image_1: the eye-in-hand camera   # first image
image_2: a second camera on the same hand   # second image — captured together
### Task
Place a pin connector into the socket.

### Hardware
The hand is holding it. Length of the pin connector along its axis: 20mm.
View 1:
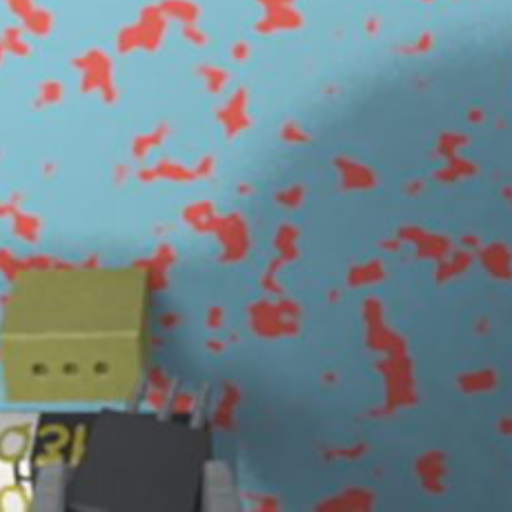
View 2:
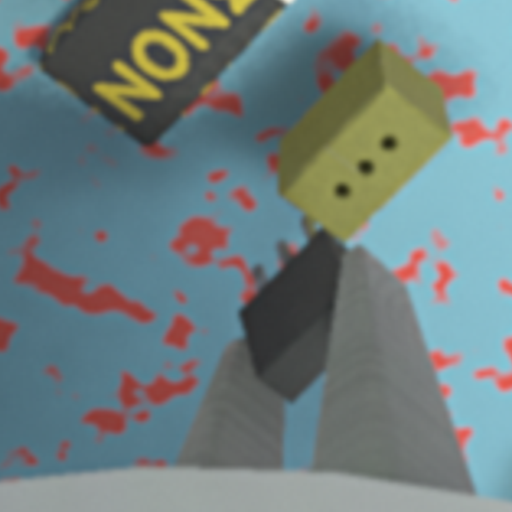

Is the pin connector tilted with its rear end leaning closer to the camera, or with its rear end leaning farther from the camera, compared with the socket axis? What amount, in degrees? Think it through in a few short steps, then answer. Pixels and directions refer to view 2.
Tip at (281, 245)
20 mm back along its center line: (320, 344)
If it were straight, that would be at (279, 370)
The difference has a component of 20.3 px closer to the camera
At about 9.44 px/mm, that's 20.3 / 9.44 = 2.2 mm
Its rear end leans asin(2.2 / 20) = 6° that way, so its tip points farther from the camera
=> Closer, 6 deg
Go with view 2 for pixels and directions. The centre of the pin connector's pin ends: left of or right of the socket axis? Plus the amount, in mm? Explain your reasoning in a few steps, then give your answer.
Tip at (281, 245), socket at (365, 167)
Gap along the axis ≈ 1.0 mm
Pushed straight in, it lands at (281, 240)
Its miss has a component of 85.6 px left
Scale that way ≈ 9.98 px/mm
Offset = 85.6 / 9.98 = 8.6 mm
=> Left, 8.6 mm
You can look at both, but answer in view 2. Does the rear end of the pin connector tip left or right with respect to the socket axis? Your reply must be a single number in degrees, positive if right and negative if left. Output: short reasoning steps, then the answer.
Tip at (281, 245)
20 mm back along its center line: (320, 344)
If it were straight, that would be at (279, 370)
The difference has a component of 42.0 px right
At about 11.57 px/mm, that's 42.0 / 11.57 = 3.6 mm
Its rear end leans asin(3.6 / 20) = 10° that way, so its tip points left
=> +10
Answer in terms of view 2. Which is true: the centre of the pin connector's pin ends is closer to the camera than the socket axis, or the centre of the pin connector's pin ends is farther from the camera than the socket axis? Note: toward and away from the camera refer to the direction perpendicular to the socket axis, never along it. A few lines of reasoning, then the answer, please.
View 2: tip at (281, 245), socket at (365, 167)
View 1: tip at (175, 382), socket at (70, 370)
Let g be the gap along the axis, d the offset away from view 2's camera, and s the offset to the right in view 2
s ≈ -8.6 mm
In view 2 it looks 6.9 mm out along the axis: 0.49 g + 0.87 d + 0.06 s = 6.9
In view 1 it looks -1.0 mm out along the axis: 0.67 g - 0.63 d - 0.4 s = -1.0
Solving: g = 0.9 mm, d = 8.0 mm
=> Farther
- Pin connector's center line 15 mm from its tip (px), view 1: (137, 492)
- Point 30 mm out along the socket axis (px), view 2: (383, 353)
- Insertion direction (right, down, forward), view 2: [-0.06, -0.41, 0.91]
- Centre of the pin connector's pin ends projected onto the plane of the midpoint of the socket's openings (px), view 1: (175, 375)
